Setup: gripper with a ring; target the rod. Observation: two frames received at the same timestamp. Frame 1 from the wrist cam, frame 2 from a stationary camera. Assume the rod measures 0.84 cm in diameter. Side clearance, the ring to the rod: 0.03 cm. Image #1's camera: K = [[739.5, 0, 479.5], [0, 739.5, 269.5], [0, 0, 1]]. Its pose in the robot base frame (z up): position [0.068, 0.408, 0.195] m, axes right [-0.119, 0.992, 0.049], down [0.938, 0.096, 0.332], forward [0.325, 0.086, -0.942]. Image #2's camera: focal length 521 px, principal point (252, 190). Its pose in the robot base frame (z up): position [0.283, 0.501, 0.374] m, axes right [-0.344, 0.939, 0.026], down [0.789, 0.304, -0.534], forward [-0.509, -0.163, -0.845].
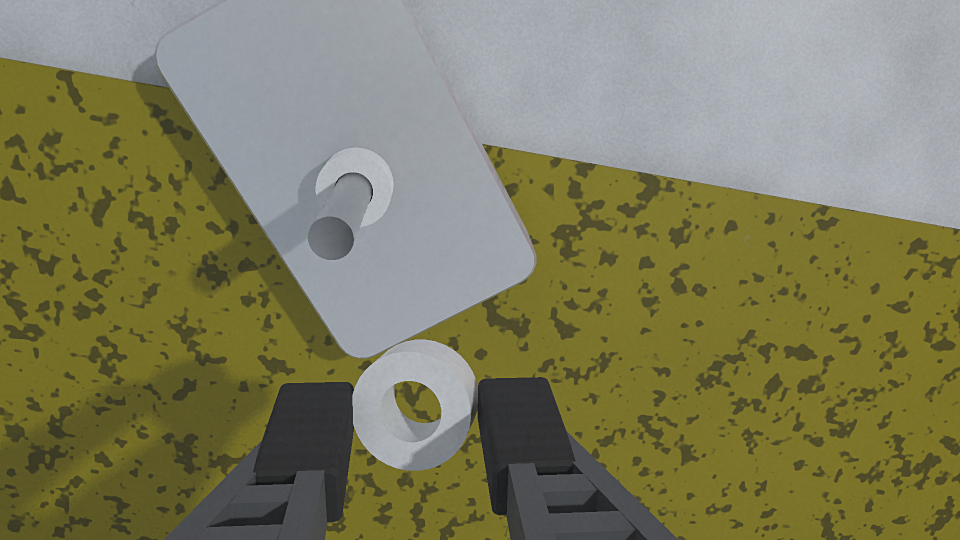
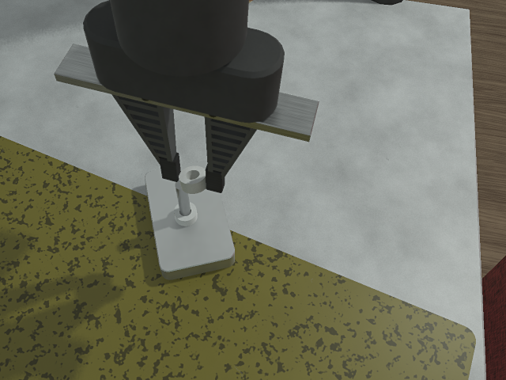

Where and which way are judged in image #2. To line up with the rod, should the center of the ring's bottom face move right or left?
Left

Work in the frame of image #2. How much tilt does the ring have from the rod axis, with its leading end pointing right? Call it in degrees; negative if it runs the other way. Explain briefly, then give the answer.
Leading end at (194, 184)
10 mm back along its center line: (192, 173)
If it were straight, that would be at (193, 176)
The difference has a component of 1.2 px left
At about 1.61 px/mm, that's 1.2 / 1.61 = 0.7 mm
Its tail end leans asin(0.7 / 10) = 4° that way, so its leading end points right
=> 4

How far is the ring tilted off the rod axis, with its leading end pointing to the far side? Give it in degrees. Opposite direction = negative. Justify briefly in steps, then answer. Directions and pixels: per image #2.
Leading end at (194, 184)
10 mm back along its center line: (192, 173)
If it were straight, that would be at (193, 176)
The difference has a component of 3.7 px to the far side
At about 1.33 px/mm, that's 3.7 / 1.33 = 2.8 mm
Its tail end leans asin(2.8 / 10) = 16° that way, so its leading end points to the near side
=> -16

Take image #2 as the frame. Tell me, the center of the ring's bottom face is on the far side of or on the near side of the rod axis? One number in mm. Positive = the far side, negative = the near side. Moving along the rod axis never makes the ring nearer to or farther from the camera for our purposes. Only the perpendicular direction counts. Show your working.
Image #2: leading end at (194, 184), rod at (180, 184)
Image #1: leading end at (423, 394), rod at (330, 238)
Let g be the gap along the axis, d the offset away from image #2's camera, and s the offset to the right in image #2
s ≈ 9.2 mm
In image #2 it looks -1.6 mm out along the axis: 0.55 g + 0.84 d - 0.02 s = -1.6
In image #1 it looks 15.7 mm out along the axis: 0.32 g - 0.58 d - 0.74 s = 15.7
Solving: g = 30.8 mm, d = -21.8 mm
=> -21.8
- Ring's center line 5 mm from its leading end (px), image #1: (415, 404)
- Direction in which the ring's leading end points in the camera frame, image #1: [0.13, -0.11, 0.98]
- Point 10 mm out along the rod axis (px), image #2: (179, 176)
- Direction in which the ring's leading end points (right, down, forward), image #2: [0.10, 0.73, 0.68]
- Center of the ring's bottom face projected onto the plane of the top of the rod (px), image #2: (197, 208)
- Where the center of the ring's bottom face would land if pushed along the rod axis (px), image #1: (426, 317)
